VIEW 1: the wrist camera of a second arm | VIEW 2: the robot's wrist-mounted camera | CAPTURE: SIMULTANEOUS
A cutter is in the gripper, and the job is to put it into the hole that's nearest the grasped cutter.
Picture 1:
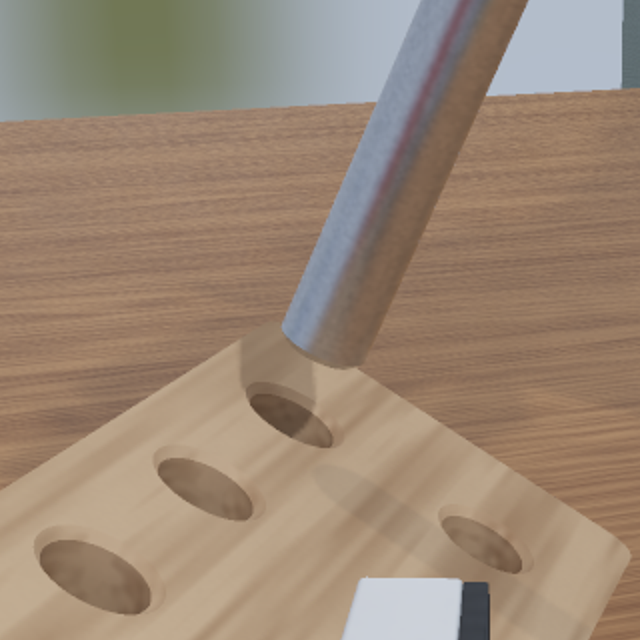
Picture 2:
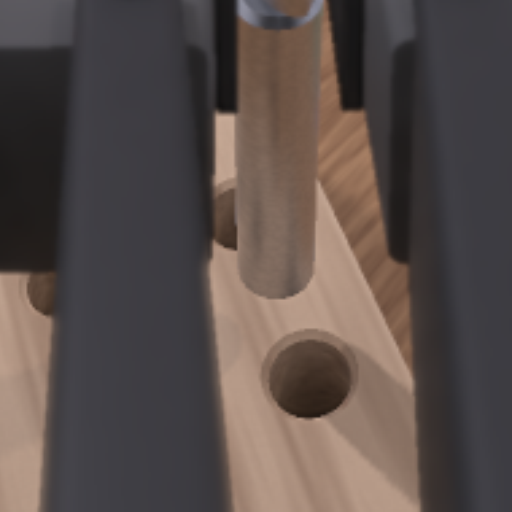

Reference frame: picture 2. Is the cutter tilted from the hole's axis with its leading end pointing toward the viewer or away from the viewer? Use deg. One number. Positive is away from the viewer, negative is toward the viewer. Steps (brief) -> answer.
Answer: Leading end at [275, 269]
30 mm back along its center line: [276, 111]
If it were straight, that would be at [252, 115]
The difference has a component of 0.1 px away from the viewer
At about 7.27 px/mm, that's 0.1 / 7.27 = 0.0 mm
Its tail end leans asin(0.0 / 30) = 0° that way
Answer: 0

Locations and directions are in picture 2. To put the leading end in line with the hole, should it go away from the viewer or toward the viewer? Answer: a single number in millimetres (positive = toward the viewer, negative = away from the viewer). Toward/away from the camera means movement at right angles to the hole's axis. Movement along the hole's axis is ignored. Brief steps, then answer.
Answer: Picture 2: leading end at [275, 269], hole at [309, 374]
Picture 1: leading end at [320, 350], hole at [295, 414]
Let g be the gap along the axis, d the offset away from picture 2's camera, and s the offset to the right in picture 2
s ≈ -2.2 mm
In picture 2 it looks 12.4 mm out along the axis: 0.49 g + 0.87 d + 0.01 s = 12.4
In picture 1 it looks 7.1 mm out along the axis: 0.92 g - 0.37 d + 0.15 s = 7.1
Solving: g = 11.3 mm, d = 7.9 mm
Answer: +7.9

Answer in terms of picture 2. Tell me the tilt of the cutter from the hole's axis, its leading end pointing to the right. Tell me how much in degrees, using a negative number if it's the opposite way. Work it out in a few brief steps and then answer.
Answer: Leading end at [275, 269]
30 mm back along its center line: [276, 111]
If it were straight, that would be at [252, 115]
The difference has a component of 24.9 px to the right
At about 9.1 px/mm, that's 24.9 / 9.1 = 2.7 mm
Its tail end leans asin(2.7 / 30) = 5° that way, so its leading end points to the left
Answer: -5
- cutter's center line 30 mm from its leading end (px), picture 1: [436, 86]
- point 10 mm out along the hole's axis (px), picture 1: [336, 341]
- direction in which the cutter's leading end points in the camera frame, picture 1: [-0.42, 0.82, 0.40]
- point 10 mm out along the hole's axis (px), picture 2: [303, 330]
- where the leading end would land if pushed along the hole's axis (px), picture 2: [283, 319]
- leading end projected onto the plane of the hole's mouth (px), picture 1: [272, 436]

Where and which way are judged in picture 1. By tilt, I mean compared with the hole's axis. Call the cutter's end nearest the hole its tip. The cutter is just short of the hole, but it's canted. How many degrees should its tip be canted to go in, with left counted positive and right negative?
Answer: +5°
